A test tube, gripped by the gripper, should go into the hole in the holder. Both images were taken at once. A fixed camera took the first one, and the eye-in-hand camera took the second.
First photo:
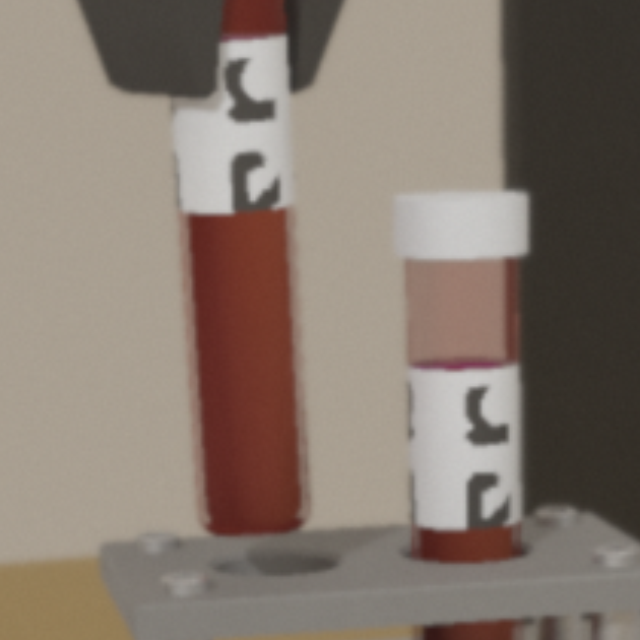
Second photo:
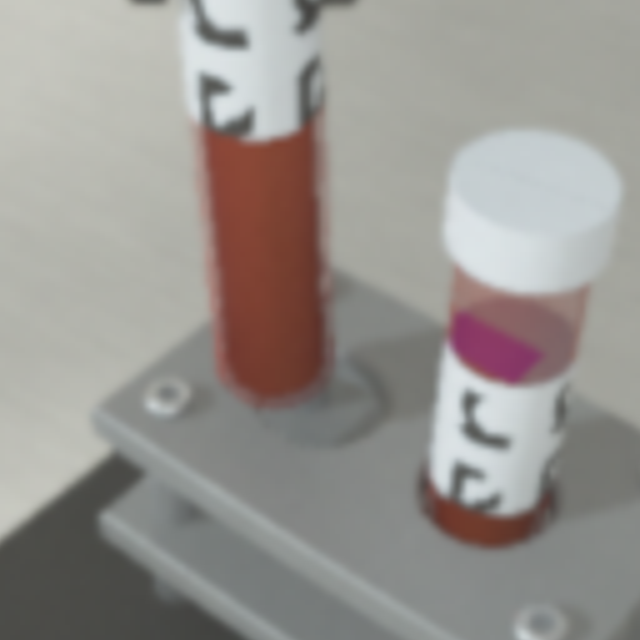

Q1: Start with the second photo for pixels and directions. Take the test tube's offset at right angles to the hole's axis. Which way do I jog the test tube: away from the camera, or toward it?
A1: away
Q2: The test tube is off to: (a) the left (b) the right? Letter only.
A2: a
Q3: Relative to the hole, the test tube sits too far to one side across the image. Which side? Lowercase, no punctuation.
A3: left
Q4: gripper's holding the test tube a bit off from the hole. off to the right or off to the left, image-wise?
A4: to the left
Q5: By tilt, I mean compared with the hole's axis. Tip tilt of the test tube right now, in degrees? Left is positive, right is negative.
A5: -4°
